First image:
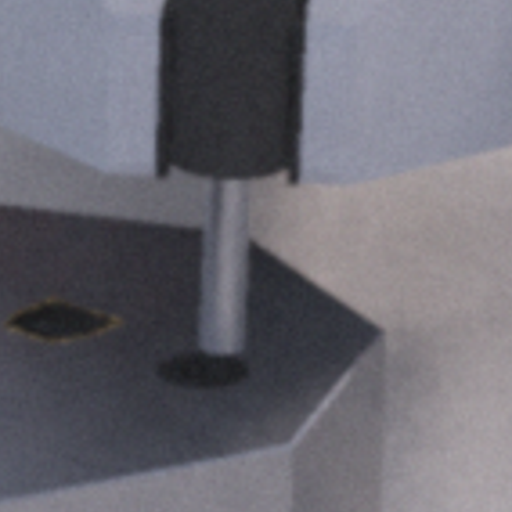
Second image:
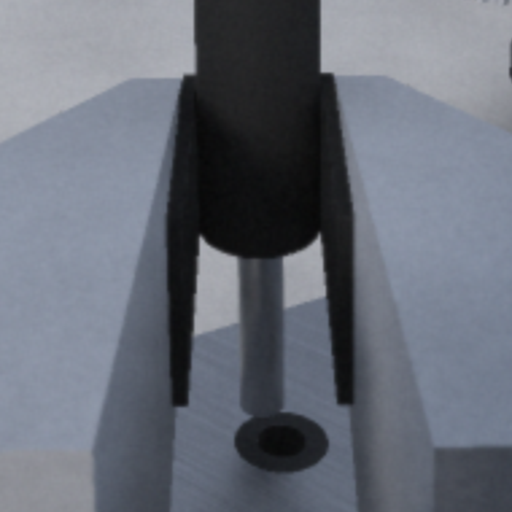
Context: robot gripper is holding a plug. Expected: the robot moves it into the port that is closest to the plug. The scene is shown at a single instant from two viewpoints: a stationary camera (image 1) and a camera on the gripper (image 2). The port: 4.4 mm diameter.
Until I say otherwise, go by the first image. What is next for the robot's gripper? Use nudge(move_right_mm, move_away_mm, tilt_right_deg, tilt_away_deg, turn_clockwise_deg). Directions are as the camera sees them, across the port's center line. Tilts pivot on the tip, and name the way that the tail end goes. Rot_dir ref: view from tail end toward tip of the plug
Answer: nudge(-1.6, 1.3, -2, -2, 0)
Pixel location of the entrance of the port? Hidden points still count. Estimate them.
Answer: (203, 371)
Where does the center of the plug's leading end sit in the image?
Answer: (221, 352)
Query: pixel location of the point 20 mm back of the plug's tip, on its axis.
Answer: (229, 140)
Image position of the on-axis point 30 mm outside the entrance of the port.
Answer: (204, 54)
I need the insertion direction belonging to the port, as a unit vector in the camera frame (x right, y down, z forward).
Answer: [-0.01, 0.93, 0.38]
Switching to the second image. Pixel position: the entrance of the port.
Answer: (281, 441)
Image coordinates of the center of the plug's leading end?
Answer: (262, 408)
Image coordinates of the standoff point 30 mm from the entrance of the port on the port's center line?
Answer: (288, 125)
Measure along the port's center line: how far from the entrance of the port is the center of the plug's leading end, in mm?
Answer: 2.4 mm
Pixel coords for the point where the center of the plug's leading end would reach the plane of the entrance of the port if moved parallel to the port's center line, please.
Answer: (262, 432)
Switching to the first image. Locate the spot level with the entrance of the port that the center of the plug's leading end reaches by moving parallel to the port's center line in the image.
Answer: (221, 376)
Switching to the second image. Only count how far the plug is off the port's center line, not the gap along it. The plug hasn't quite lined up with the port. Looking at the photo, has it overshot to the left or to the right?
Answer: It has overshot to the left.
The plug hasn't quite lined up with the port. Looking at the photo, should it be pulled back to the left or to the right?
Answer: It should be pulled back to the right.
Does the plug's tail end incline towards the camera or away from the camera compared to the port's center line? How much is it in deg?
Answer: 2° towards
